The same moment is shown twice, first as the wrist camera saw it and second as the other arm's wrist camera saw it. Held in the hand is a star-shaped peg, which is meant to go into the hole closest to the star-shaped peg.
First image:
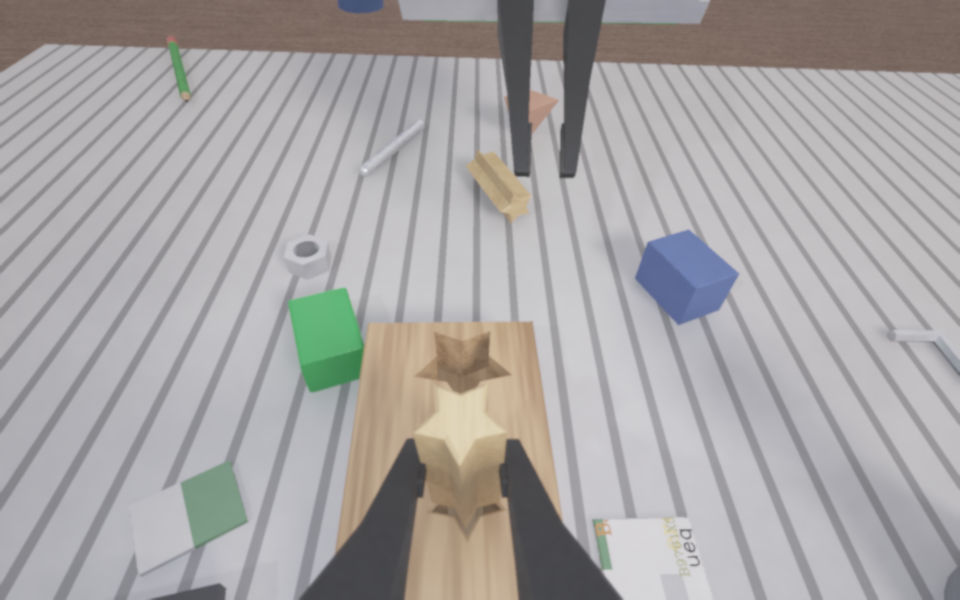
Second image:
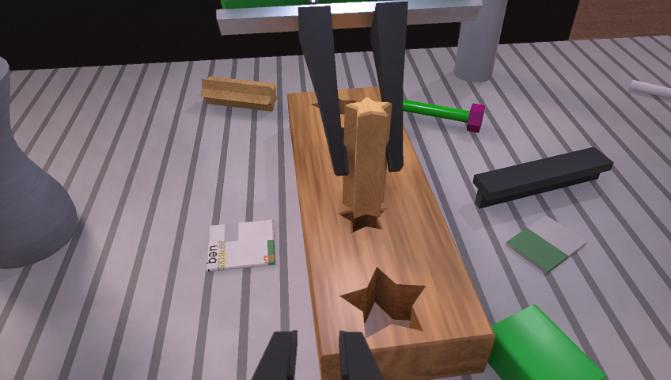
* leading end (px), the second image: (364, 208)
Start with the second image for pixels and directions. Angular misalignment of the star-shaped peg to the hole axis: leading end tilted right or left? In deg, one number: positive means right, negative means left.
-1
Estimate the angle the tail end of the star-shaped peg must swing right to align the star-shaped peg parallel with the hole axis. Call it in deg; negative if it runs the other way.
-1
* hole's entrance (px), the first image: (466, 498)
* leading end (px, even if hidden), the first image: (466, 492)
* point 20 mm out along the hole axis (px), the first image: (467, 467)
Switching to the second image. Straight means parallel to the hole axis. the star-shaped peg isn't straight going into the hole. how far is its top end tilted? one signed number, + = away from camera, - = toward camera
+6°
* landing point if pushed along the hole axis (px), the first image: (465, 498)
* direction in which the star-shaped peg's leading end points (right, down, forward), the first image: [0.00, 0.61, 0.79]
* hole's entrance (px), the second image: (363, 216)
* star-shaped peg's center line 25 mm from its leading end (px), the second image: (366, 160)
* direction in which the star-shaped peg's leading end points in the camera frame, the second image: [-0.01, 0.83, 0.56]
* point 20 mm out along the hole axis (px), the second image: (364, 182)
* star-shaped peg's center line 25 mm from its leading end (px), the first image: (463, 460)
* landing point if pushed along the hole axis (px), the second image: (363, 216)
